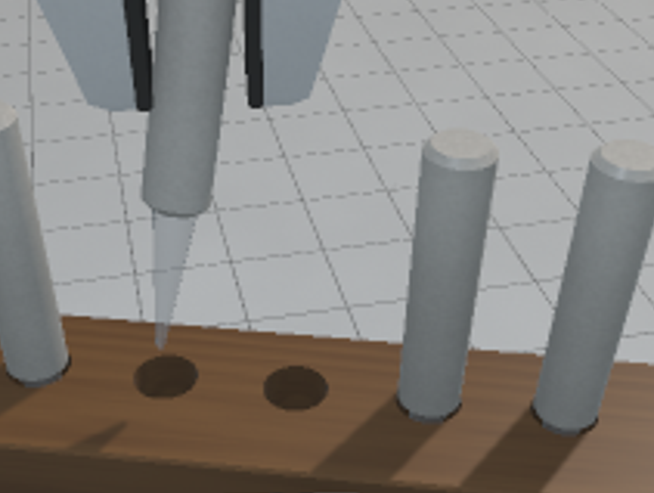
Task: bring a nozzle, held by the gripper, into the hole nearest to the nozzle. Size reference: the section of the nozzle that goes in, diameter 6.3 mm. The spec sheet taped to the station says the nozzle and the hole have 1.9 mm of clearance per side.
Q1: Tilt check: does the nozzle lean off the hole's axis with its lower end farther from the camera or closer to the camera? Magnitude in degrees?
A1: closer, 12°
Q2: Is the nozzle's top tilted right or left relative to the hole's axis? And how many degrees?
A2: right, 12°
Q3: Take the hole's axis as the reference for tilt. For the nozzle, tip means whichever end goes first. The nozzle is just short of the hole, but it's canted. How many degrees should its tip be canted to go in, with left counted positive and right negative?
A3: -12°
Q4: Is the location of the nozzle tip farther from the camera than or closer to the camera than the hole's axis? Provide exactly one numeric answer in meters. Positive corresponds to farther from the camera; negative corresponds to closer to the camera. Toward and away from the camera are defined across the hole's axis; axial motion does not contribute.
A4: -0.0039
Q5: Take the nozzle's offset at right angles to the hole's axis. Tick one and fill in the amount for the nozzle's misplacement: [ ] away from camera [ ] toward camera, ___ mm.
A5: Toward camera, 3.9 mm
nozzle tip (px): [160, 346]
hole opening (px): [165, 376]
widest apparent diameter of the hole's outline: 65 px
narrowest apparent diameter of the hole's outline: 43 px
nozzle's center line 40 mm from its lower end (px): [189, 72]
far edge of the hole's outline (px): [163, 355]
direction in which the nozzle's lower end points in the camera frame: [-0.17, 0.87, 0.46]
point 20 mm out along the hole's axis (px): [153, 273]
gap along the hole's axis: 0.0096 m
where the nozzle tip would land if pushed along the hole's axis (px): [165, 393]
